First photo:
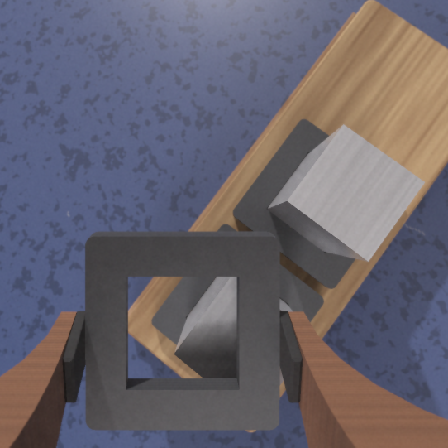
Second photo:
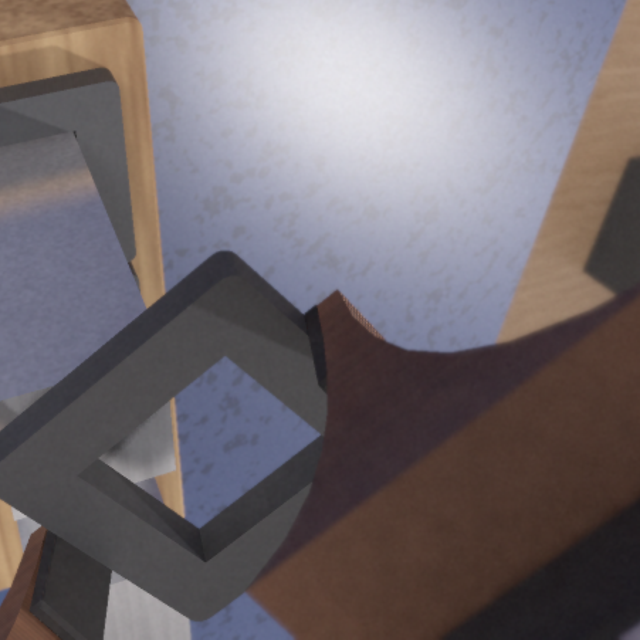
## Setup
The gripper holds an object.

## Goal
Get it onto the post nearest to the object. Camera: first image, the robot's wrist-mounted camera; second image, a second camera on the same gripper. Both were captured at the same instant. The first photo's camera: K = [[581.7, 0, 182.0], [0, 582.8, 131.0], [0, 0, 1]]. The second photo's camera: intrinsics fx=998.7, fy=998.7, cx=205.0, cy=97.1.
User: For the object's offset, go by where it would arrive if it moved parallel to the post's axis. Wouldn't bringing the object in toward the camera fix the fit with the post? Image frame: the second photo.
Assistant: No
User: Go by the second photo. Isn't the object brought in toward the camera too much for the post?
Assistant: Yes
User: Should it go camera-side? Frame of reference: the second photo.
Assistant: No.
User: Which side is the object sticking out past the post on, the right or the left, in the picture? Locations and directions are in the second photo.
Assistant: right
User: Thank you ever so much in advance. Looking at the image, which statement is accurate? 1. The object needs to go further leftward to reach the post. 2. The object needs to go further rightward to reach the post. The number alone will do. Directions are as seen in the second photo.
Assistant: 1
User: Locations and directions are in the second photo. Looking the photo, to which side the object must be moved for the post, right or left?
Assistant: Left
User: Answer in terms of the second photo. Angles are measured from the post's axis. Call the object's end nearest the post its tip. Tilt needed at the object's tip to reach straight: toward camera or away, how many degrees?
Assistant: Toward, 7°
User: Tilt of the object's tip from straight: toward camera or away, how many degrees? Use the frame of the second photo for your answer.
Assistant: Away, 7°
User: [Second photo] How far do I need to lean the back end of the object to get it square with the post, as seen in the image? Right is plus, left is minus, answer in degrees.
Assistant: 8°
